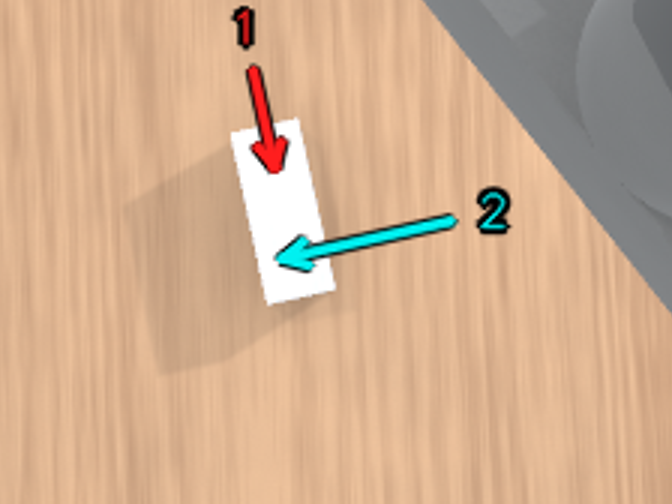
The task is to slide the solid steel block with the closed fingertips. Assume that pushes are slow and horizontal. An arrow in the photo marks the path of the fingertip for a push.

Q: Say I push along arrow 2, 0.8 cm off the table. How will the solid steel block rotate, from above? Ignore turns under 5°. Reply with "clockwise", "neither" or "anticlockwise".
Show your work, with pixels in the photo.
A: The push goes from (451, 221) to (282, 258).
In the photo, it goes mostly left.
The center of mass is at (283, 212).
The push's line passes below the center of mass.
Pushing left, below the center of mass, turns it clockwise.
Answer: clockwise
